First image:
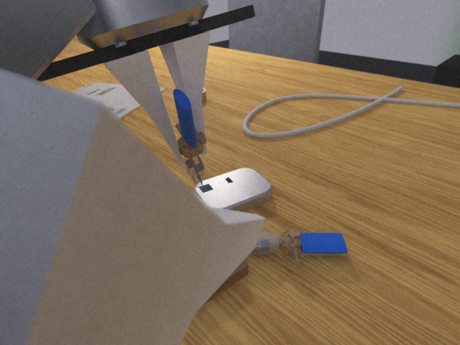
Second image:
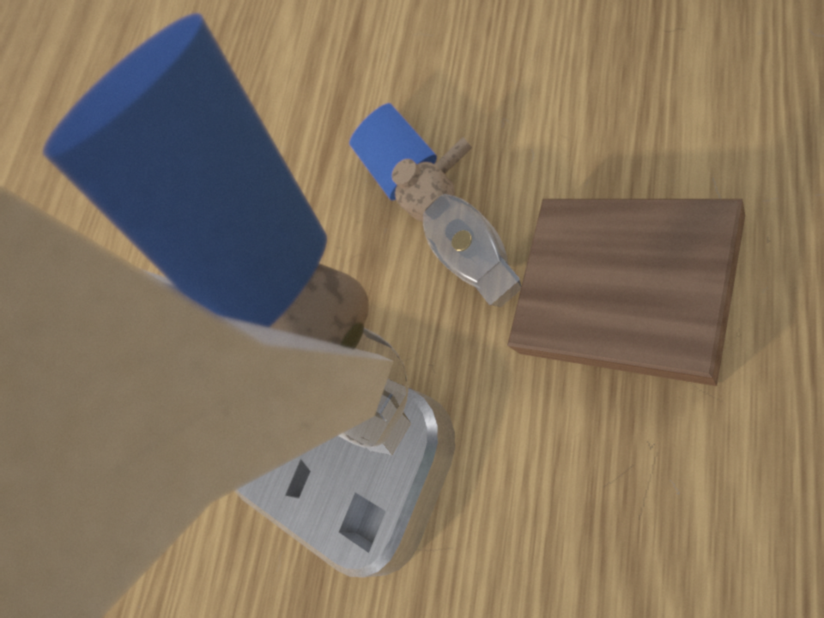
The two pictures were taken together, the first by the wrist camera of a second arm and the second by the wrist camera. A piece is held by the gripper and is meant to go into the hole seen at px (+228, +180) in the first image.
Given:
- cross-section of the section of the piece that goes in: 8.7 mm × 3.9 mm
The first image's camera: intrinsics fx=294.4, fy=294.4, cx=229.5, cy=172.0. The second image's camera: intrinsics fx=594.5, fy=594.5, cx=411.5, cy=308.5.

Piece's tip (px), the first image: (197, 183)
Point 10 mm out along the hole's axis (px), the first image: (228, 170)
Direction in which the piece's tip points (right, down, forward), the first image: [0.02, 0.59, 0.81]
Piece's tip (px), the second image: (392, 435)
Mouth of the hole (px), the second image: (298, 480)
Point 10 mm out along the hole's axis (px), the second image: (268, 477)
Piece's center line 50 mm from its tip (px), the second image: (263, 262)
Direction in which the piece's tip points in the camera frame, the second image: [0.25, 0.54, 0.81]
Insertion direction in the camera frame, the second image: [0.52, 0.31, 0.80]
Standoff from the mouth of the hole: 2.35 cm
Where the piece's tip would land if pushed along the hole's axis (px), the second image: (455, 451)
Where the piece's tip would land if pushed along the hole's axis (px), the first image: (200, 210)

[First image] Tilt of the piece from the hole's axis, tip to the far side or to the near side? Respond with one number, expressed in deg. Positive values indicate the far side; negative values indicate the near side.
20

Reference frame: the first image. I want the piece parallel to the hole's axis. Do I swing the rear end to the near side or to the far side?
Far side

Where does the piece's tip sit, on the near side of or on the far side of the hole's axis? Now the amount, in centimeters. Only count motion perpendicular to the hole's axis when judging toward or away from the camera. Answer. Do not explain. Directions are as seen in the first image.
Near side, 3.49 cm

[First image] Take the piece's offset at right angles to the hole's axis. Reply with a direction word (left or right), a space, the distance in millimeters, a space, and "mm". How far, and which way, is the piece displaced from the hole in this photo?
left 23.4 mm

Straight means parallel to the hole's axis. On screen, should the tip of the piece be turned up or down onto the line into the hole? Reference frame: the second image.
up

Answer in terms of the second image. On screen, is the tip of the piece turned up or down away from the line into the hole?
down
